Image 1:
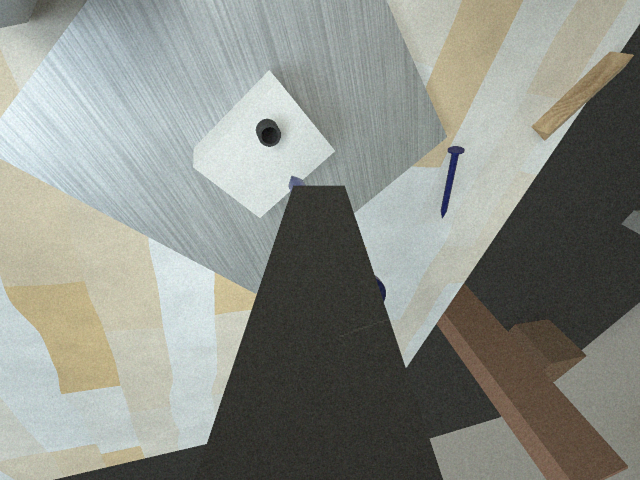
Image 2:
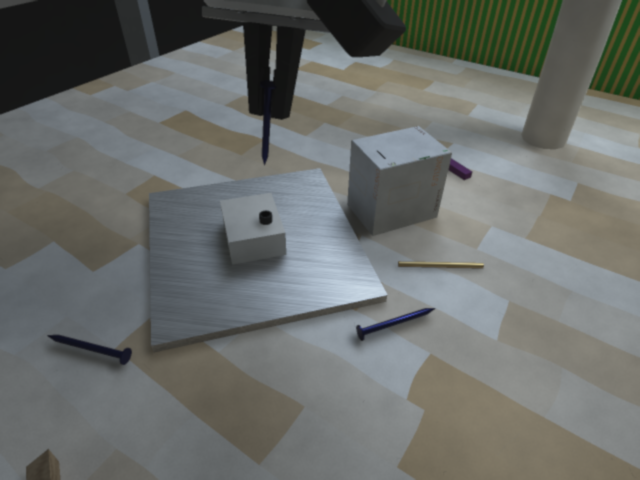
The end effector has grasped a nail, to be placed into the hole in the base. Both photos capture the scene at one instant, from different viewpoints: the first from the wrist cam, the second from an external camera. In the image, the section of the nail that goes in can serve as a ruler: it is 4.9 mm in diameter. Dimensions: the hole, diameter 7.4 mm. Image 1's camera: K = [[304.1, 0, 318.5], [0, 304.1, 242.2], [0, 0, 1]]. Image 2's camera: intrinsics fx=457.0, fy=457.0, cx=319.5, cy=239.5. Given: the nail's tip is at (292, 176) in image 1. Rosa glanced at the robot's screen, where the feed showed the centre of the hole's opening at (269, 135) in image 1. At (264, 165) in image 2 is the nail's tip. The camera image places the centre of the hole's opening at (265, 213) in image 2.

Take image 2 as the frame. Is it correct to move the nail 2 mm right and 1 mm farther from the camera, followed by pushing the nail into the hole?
No. That move goes the wrong way. Swing the nail's rear end 6° left, pivoting on its tip. Shift the nail 2 mm left and 1 mm farther from the camera. Then push it straight in.
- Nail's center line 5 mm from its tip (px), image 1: (295, 182)
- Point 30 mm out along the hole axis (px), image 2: (262, 180)
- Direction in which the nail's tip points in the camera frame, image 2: [-0.13, 0.74, 0.66]
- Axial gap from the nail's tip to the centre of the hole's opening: 44 mm
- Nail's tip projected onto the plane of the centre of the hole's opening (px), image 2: (268, 214)
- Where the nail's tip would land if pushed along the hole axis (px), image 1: (269, 129)
